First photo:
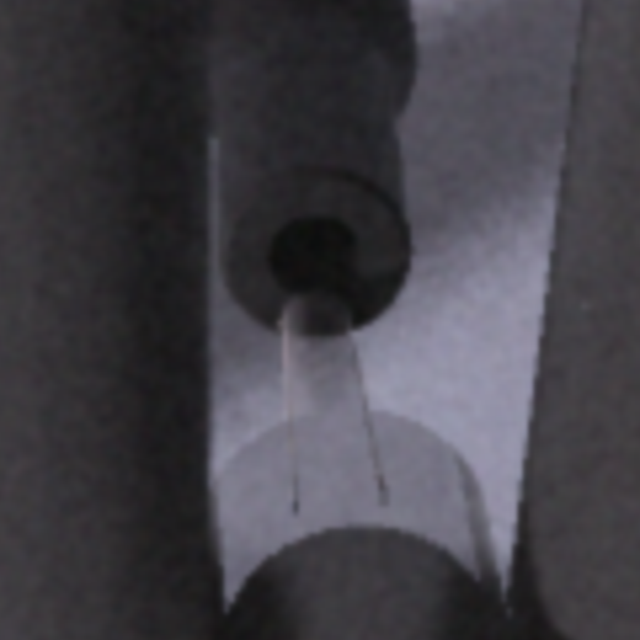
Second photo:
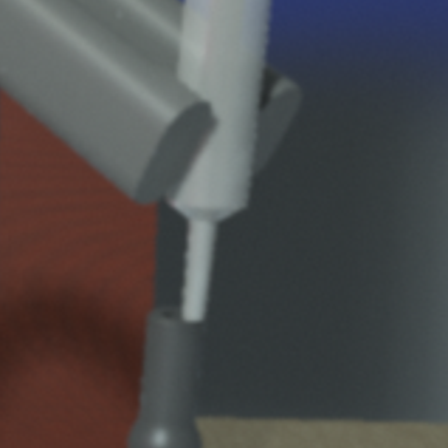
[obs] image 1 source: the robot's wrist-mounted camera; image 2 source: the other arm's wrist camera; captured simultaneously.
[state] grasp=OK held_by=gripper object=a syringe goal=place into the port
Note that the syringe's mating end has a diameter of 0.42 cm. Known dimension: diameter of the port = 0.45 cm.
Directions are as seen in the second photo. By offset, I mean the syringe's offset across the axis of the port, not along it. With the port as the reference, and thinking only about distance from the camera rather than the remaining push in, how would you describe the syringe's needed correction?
Further from the camera
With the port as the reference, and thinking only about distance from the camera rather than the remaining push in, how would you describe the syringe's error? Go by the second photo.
Closer to the camera than the target
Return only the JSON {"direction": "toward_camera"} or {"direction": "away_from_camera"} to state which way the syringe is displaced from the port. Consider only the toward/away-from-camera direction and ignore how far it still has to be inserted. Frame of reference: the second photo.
{"direction": "toward_camera"}
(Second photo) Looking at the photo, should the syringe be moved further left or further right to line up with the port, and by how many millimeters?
Further left, 2.7 mm
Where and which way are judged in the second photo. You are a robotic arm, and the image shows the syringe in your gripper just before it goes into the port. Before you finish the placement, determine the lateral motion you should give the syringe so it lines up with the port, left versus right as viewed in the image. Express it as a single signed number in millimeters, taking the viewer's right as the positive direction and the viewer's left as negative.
-2.7 mm
